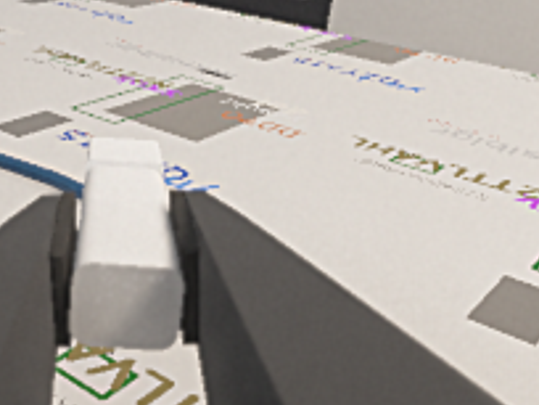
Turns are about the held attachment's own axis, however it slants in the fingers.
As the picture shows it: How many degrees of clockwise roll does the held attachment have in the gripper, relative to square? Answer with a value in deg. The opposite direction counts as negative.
6
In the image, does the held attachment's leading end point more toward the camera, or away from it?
away
